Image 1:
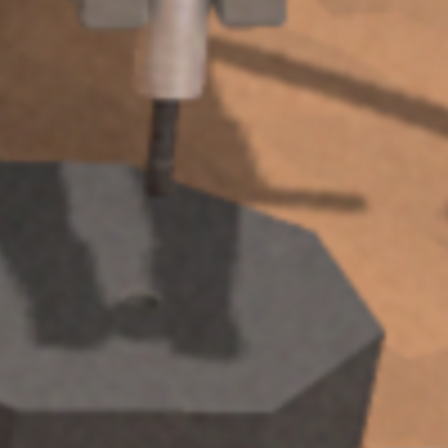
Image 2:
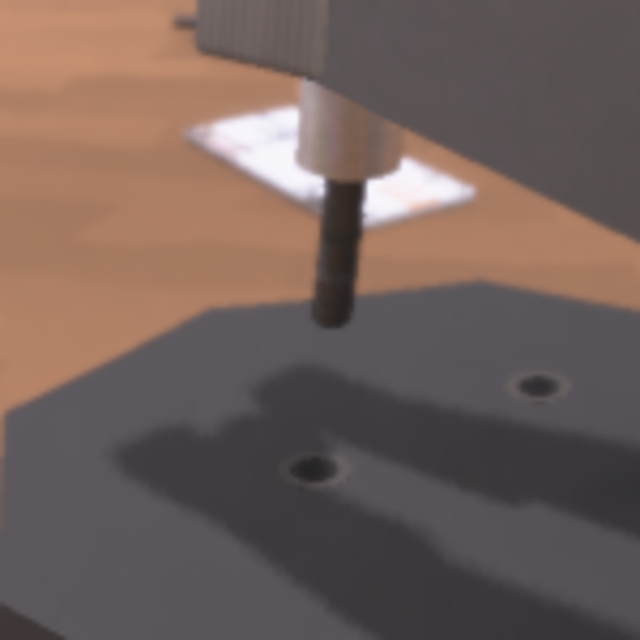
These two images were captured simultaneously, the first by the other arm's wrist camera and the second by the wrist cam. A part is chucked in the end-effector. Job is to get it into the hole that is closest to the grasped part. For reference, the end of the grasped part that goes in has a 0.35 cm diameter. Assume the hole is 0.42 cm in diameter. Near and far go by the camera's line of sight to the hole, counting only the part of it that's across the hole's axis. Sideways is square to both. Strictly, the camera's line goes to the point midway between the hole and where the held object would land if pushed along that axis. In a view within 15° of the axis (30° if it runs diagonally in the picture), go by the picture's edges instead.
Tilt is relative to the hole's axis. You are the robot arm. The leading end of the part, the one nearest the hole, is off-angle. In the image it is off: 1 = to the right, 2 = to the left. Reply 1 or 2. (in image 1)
1

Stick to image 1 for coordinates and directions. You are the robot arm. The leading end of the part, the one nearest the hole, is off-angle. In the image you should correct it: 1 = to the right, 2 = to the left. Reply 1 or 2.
2

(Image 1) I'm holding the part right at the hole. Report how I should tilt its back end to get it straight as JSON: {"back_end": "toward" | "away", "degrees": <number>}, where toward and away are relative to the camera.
{"back_end": "toward", "degrees": 2}

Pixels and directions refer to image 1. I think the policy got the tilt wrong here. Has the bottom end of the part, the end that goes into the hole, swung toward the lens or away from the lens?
toward

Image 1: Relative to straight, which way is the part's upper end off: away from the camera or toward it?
Its upper end is off away from the camera.
